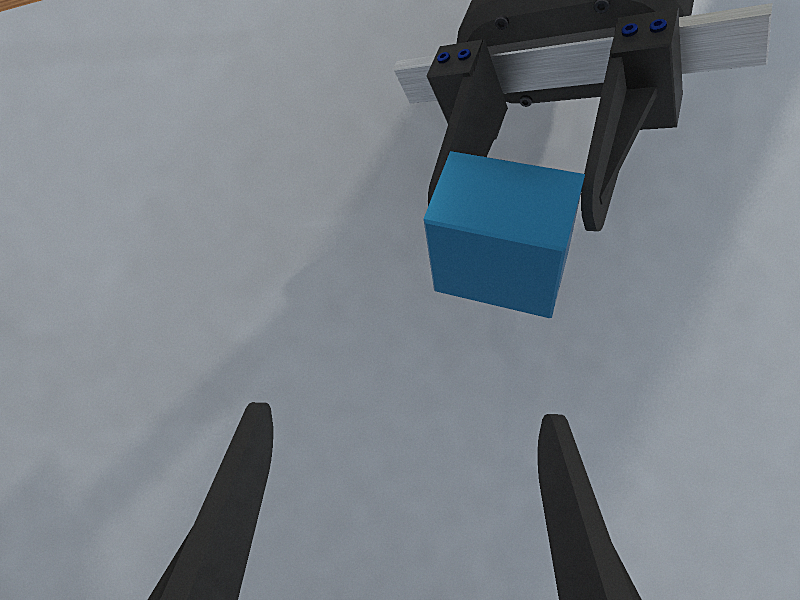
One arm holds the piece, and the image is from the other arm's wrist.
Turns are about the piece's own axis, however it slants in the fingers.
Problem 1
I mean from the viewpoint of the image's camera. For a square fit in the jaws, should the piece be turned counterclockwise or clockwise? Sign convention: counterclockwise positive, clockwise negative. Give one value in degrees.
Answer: 17
